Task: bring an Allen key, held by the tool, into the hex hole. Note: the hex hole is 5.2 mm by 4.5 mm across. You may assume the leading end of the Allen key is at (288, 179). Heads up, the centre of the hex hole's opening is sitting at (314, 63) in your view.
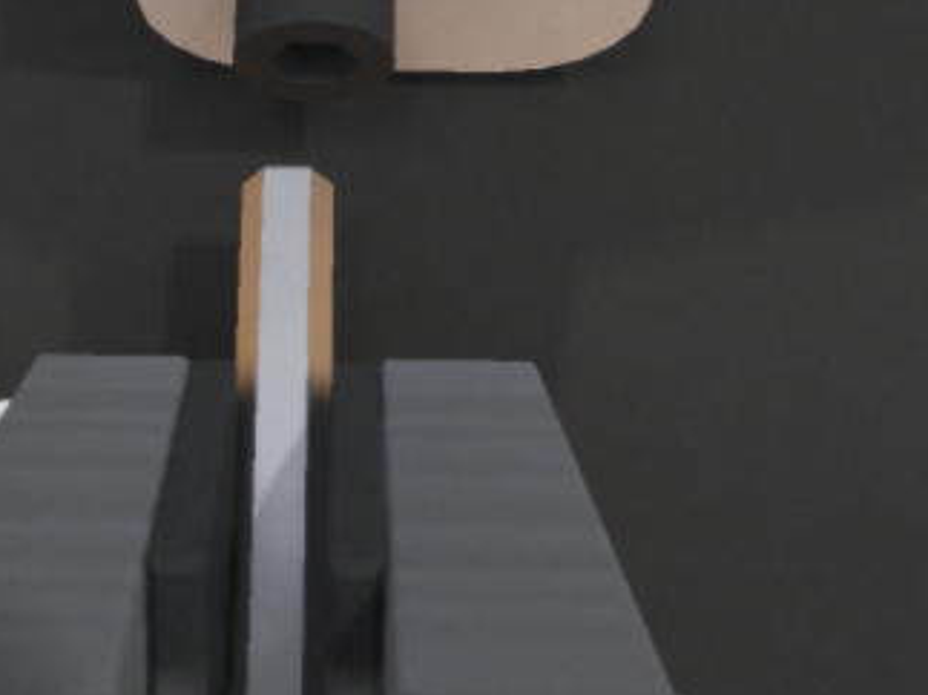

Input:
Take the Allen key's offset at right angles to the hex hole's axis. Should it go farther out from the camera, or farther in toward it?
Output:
Farther in toward the camera, 2.1 mm.

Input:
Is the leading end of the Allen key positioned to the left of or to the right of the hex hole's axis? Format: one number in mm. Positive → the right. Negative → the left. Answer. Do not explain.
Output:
-1.3

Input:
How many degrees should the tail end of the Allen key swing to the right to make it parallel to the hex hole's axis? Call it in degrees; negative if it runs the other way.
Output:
0

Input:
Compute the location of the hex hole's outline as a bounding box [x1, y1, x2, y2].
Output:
[268, 42, 359, 83]

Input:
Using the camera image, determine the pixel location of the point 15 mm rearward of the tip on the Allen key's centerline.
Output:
(281, 454)

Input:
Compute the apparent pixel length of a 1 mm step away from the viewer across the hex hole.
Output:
9.0

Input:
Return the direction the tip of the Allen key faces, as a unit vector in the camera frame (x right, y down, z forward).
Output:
[0.01, -0.86, 0.51]

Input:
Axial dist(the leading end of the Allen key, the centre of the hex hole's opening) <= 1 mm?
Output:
no

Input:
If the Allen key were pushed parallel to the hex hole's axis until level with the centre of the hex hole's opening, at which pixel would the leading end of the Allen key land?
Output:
(290, 81)
